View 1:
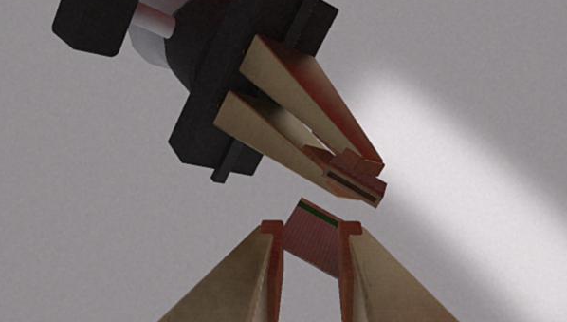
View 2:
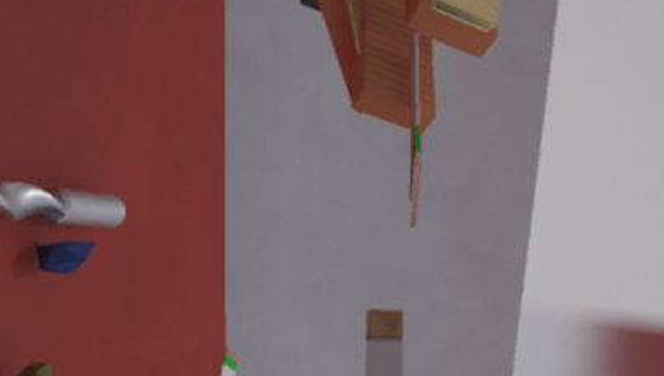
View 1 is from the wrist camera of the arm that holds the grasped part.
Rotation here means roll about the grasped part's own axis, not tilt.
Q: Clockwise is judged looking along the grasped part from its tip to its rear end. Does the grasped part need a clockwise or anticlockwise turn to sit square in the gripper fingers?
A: Clockwise
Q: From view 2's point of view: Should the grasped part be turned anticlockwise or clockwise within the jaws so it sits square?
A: Clockwise
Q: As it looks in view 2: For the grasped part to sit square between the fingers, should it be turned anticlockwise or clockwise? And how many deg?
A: Clockwise, 27°
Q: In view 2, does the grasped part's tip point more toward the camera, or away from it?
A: Toward
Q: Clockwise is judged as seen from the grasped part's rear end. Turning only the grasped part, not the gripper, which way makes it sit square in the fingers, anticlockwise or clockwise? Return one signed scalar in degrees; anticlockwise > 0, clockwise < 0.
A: 27
